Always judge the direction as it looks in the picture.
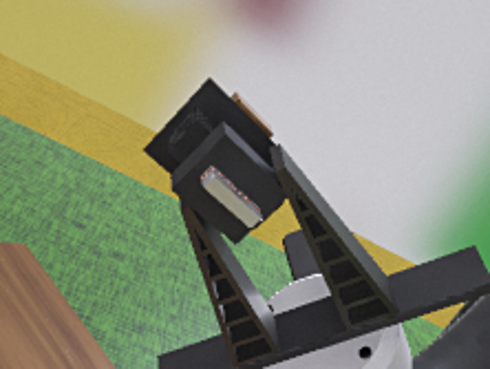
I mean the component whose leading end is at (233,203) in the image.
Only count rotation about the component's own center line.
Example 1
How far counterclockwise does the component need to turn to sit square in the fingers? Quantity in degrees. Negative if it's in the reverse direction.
-20.7
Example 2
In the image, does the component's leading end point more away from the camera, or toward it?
Toward
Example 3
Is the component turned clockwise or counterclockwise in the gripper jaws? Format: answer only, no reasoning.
Counterclockwise
